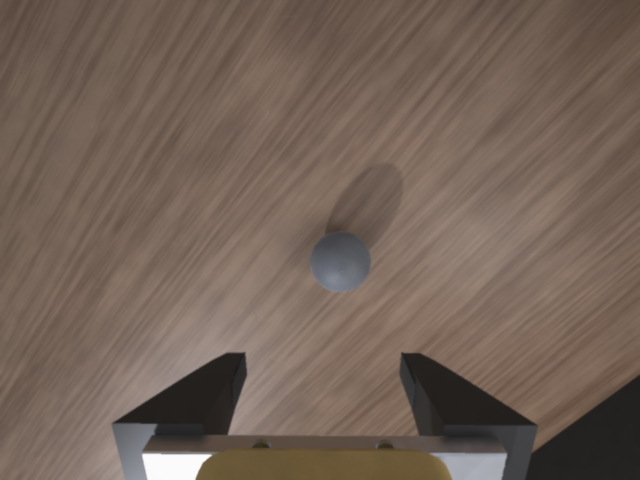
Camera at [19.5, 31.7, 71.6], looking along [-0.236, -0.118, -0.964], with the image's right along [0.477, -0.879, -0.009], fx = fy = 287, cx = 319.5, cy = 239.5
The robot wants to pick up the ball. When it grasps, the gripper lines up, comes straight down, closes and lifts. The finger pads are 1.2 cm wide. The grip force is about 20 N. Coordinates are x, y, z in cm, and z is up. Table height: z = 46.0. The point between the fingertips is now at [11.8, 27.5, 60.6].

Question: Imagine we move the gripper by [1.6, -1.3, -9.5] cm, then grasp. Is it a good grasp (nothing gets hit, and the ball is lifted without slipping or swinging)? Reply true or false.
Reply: false
